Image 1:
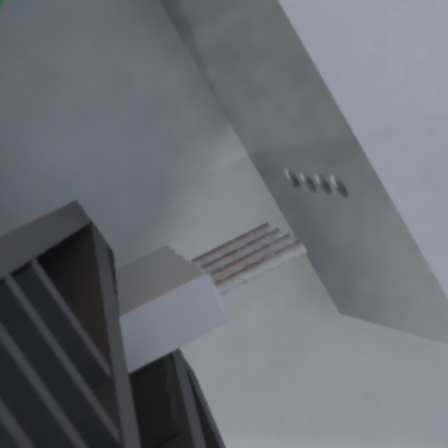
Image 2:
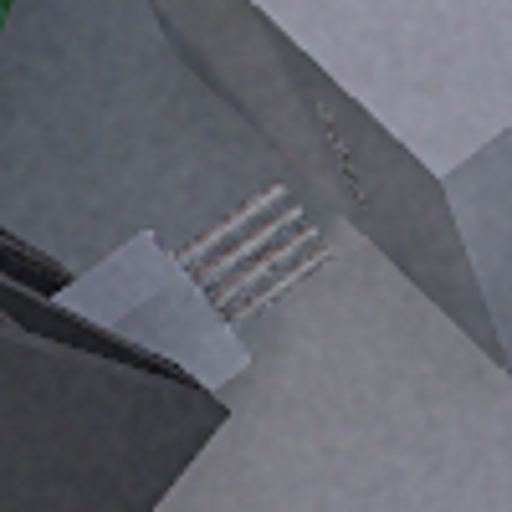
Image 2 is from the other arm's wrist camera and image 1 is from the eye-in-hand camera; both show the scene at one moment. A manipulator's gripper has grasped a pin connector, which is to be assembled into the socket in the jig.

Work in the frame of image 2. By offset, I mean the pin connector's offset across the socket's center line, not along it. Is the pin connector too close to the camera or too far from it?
Too close
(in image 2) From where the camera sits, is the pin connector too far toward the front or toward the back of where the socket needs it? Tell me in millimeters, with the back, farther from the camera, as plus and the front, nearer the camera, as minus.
-1.2 mm
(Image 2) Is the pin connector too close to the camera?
Yes.
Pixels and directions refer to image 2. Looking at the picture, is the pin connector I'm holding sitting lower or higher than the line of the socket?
lower
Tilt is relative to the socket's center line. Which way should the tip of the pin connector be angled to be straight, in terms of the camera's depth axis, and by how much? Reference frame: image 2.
Away from the camera, 9°
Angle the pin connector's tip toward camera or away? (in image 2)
away
